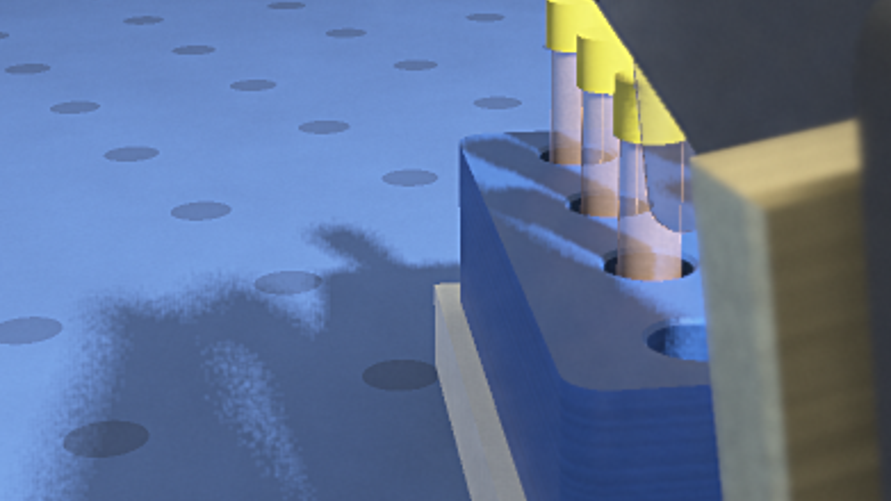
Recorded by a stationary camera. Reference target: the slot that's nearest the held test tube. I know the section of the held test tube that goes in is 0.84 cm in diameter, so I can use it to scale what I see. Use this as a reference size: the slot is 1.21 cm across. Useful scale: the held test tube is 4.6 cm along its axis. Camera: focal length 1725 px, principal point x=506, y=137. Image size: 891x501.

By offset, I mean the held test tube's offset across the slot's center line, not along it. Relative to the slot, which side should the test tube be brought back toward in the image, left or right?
Right

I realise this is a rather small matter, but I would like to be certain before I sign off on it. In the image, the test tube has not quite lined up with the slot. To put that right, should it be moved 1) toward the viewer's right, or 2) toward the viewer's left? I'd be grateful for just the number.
1

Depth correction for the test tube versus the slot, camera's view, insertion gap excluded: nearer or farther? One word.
nearer

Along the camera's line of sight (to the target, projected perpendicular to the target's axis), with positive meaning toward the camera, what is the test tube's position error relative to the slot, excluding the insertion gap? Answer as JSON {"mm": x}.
{"mm": -2.9}

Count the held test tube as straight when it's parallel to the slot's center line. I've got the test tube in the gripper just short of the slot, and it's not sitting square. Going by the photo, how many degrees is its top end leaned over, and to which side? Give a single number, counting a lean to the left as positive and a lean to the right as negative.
7°

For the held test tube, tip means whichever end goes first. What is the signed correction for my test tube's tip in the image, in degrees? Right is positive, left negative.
-7°

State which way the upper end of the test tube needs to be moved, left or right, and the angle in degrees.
Right, 7 degrees
